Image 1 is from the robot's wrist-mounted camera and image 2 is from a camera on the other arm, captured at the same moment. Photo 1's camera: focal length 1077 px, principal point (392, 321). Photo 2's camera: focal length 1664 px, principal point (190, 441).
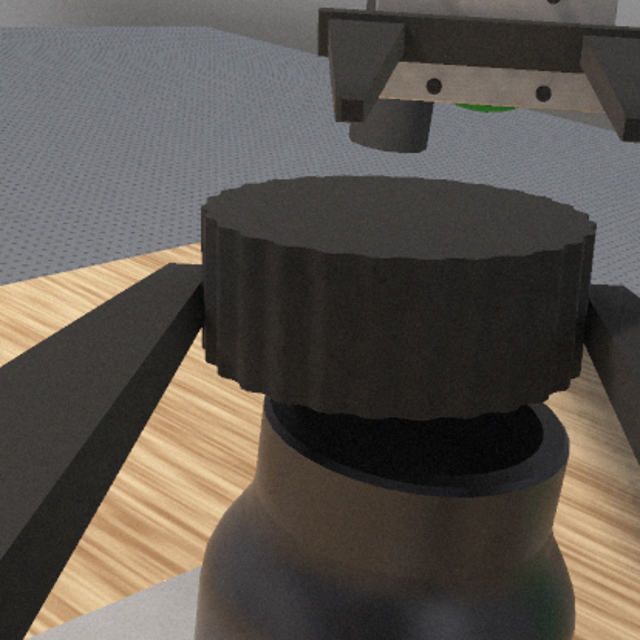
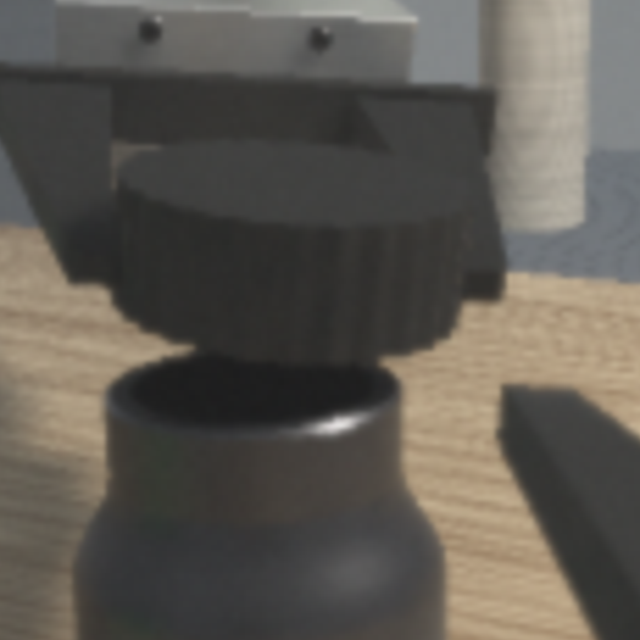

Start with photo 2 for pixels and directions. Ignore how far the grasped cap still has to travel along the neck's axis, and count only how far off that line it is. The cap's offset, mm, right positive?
5 mm
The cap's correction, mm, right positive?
-5 mm
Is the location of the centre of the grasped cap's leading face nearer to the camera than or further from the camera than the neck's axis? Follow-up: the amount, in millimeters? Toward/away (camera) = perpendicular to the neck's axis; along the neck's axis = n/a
further, 4 mm
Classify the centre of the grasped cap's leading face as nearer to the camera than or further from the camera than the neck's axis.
further
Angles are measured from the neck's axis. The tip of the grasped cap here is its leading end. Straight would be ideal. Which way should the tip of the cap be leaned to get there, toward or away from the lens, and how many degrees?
Toward the lens, 3°
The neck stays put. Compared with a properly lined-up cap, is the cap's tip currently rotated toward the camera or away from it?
The tip is rotated 3° away from the camera.
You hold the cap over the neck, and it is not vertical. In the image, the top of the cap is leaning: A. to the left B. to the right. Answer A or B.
B
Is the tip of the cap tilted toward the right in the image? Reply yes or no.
no
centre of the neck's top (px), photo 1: (418, 410)
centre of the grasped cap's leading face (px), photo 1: (392, 346)
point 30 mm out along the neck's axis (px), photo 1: (453, 202)
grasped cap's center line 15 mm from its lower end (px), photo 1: (398, 235)
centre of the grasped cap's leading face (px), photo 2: (283, 306)
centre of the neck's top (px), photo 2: (252, 384)
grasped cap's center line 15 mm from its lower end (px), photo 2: (292, 202)
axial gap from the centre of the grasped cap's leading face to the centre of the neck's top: 10 mm
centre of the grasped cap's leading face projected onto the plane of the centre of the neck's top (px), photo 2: (285, 375)
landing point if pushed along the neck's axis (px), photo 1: (381, 416)
